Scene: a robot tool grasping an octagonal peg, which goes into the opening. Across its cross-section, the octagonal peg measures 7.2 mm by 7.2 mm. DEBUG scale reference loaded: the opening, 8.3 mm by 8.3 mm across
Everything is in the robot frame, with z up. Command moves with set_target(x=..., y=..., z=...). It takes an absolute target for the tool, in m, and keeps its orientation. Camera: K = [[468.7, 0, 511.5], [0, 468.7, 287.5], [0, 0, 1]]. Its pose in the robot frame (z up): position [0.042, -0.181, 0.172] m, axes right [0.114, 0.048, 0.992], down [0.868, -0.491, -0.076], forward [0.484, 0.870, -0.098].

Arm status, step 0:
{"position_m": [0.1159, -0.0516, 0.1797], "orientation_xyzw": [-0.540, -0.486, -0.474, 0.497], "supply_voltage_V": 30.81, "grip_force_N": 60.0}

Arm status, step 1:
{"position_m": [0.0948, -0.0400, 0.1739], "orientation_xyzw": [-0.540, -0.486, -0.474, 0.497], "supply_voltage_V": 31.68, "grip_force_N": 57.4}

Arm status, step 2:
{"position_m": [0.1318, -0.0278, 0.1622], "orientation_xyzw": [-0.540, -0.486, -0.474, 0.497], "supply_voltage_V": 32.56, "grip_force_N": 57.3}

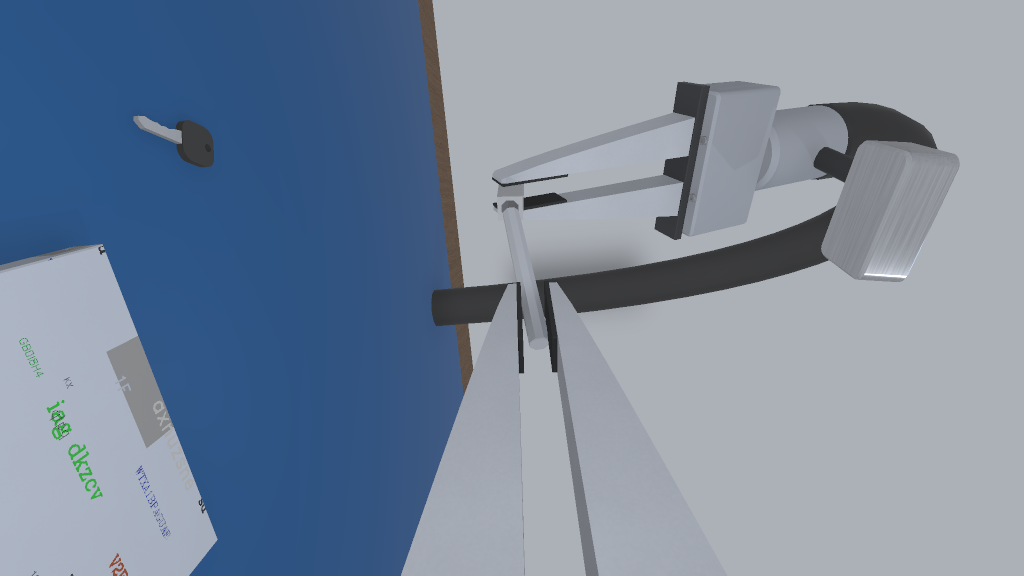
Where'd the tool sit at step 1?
[0.0948, -0.0400, 0.1739]

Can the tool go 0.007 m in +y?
set_target(x=0.1318, y=-0.0208, z=0.1622)
